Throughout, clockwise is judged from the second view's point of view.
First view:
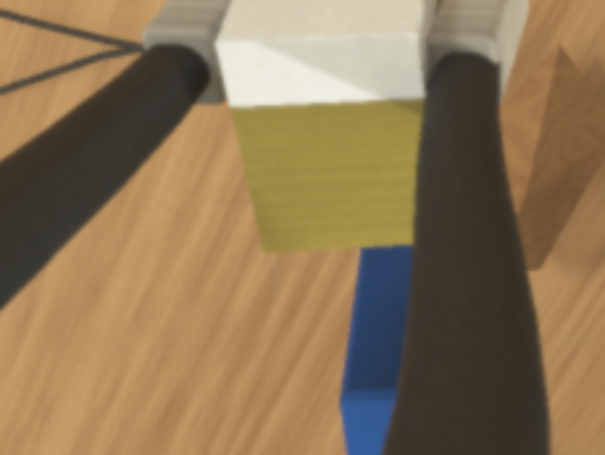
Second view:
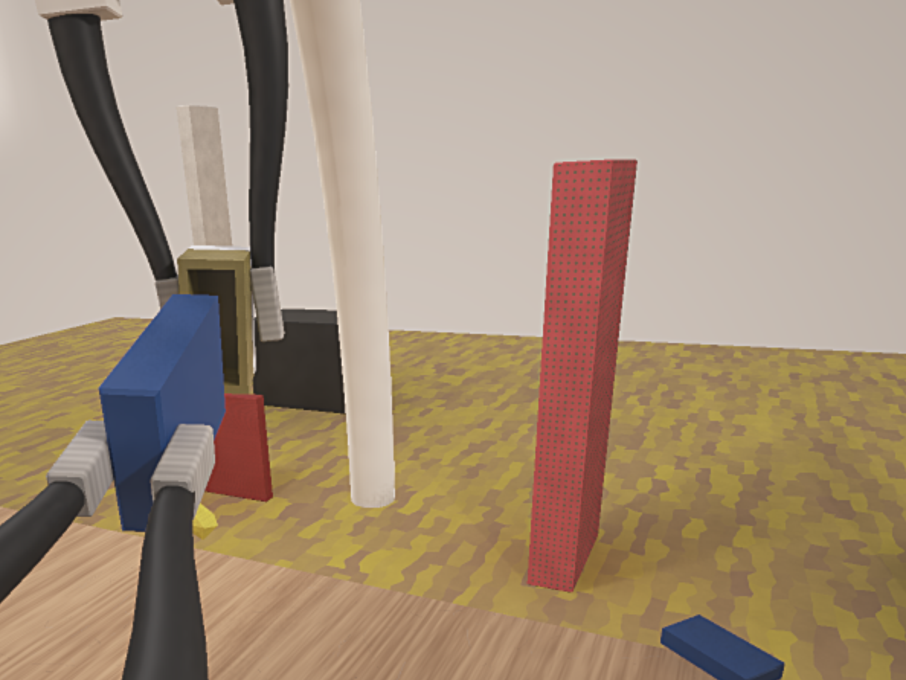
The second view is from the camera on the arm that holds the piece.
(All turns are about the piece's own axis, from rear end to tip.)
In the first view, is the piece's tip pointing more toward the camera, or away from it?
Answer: toward

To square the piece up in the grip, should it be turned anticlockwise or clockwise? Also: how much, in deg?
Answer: 0°
